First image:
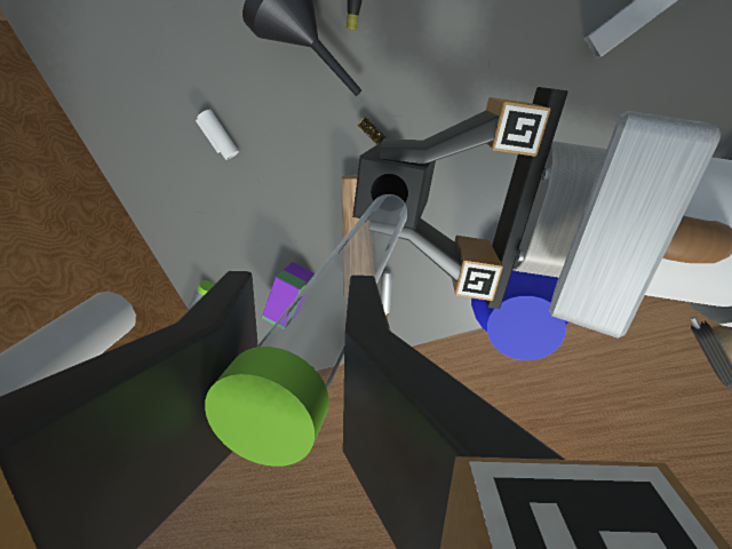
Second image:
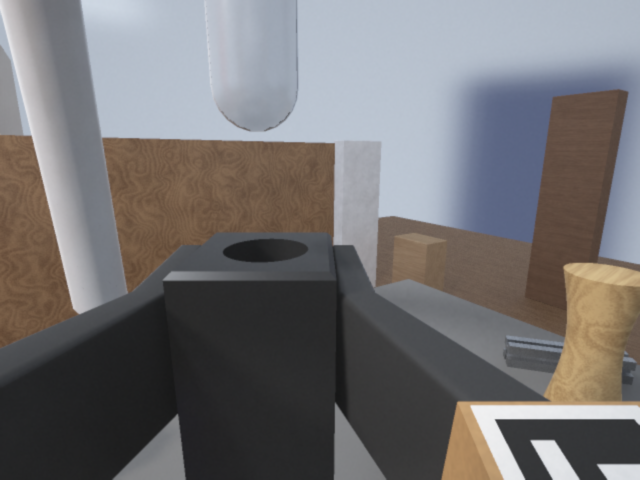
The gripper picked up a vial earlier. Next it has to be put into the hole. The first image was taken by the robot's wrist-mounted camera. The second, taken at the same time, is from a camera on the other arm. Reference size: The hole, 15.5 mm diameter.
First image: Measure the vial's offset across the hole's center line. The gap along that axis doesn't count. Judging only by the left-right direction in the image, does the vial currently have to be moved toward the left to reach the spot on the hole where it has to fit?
Yes
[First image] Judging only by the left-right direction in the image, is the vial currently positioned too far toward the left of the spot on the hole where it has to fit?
No
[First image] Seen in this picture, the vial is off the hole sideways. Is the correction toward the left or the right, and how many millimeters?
Toward the left, 5 mm
